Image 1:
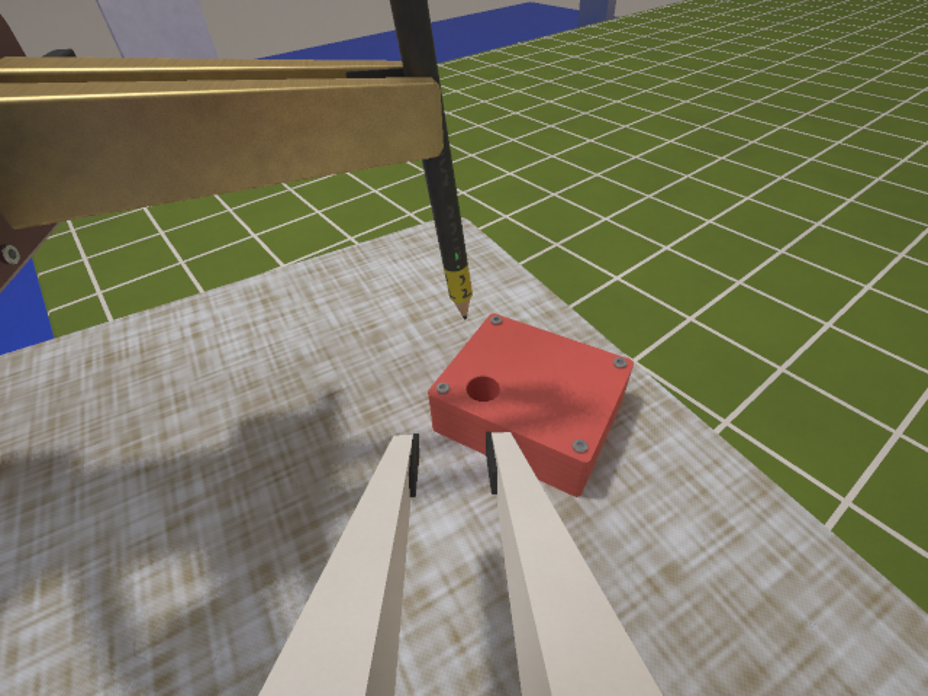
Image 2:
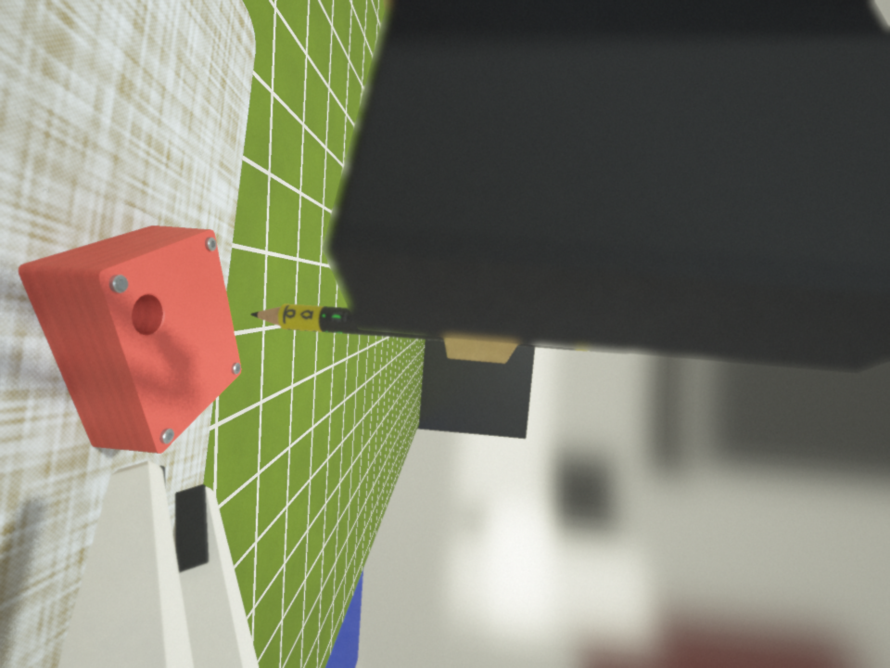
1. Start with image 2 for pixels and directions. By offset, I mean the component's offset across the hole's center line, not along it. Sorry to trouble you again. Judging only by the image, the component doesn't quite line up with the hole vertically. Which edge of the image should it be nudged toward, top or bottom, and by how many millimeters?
Bottom, 3.1 mm

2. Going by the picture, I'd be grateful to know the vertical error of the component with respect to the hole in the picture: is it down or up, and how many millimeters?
Up, 3.1 mm

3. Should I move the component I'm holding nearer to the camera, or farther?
I should move it farther.

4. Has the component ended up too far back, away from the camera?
No

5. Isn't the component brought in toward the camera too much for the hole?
Yes

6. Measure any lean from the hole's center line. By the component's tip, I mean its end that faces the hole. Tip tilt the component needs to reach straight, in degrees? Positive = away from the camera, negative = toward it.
-6°

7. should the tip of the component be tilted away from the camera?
no

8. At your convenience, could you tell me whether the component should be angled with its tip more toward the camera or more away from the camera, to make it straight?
Toward
